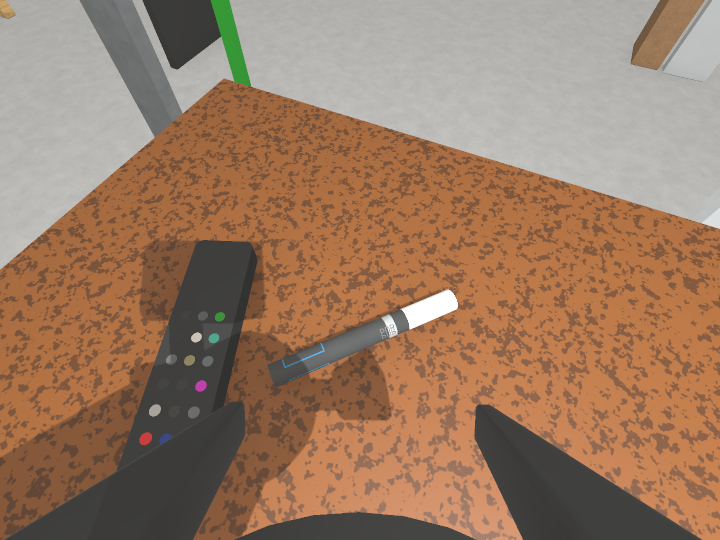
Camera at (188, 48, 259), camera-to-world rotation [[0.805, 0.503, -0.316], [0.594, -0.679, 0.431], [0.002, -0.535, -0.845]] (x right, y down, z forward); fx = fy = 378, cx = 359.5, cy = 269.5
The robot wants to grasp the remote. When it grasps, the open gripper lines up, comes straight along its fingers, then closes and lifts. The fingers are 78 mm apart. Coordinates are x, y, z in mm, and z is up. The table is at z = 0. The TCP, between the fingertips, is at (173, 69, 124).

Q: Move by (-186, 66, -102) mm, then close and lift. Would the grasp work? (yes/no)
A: no

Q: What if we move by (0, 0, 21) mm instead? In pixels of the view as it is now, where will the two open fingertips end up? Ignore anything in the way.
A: (226, 403) and (494, 406)

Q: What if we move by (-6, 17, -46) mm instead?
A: (287, 401) and (455, 402)
